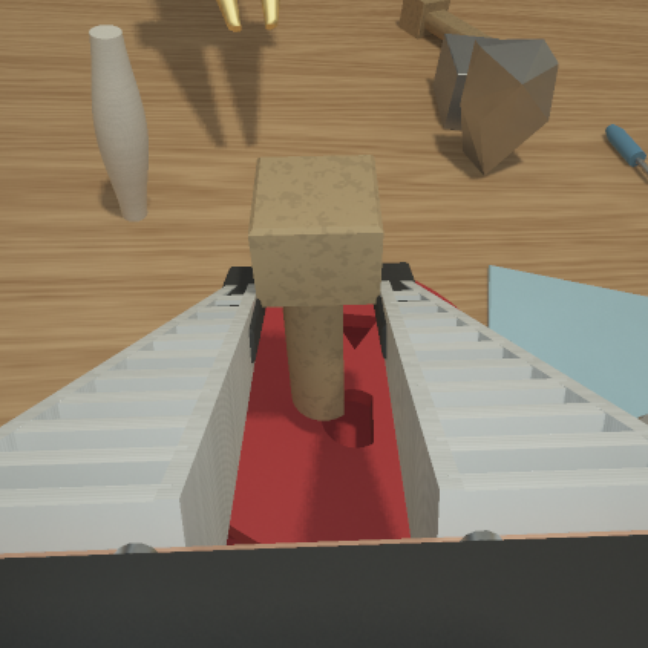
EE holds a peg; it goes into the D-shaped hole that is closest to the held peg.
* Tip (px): (324, 392)
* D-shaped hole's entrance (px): (353, 417)
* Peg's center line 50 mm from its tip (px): (319, 271)
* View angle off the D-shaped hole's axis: 32 degrees
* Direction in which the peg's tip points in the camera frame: [0.00, 0.73, 0.68]
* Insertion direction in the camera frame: [-0.11, 0.72, 0.69]
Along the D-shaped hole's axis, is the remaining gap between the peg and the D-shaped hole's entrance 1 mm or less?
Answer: No
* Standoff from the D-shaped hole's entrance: 10 mm
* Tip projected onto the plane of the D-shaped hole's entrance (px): (321, 409)
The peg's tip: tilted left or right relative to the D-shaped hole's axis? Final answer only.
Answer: Right
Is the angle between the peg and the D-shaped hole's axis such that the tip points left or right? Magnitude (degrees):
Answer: Right, 6 degrees
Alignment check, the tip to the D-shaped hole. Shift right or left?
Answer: Right
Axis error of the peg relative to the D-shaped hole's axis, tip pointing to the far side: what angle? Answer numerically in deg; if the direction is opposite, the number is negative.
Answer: 0
